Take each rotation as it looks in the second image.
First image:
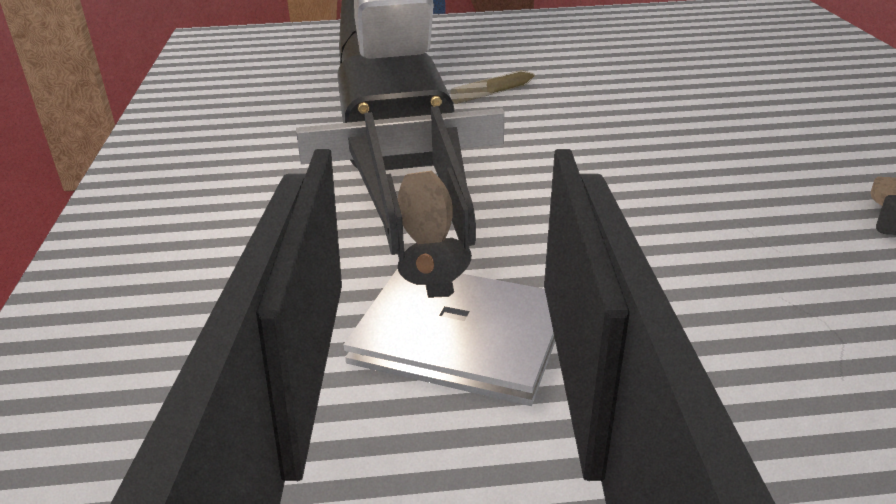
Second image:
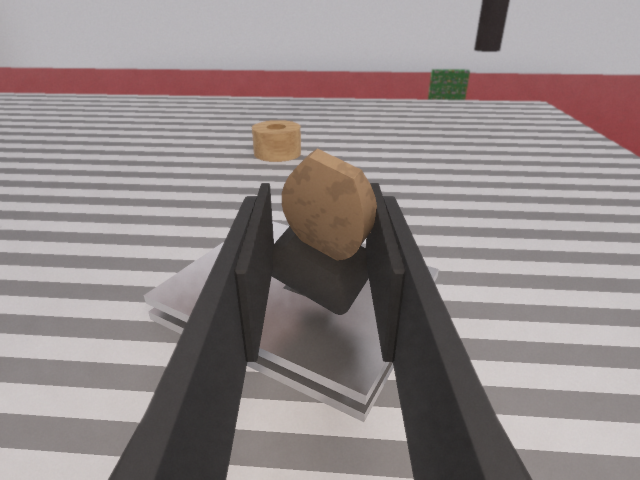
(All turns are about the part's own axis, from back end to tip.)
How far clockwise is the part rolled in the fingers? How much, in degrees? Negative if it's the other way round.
31

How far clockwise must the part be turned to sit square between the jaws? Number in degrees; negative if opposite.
-31
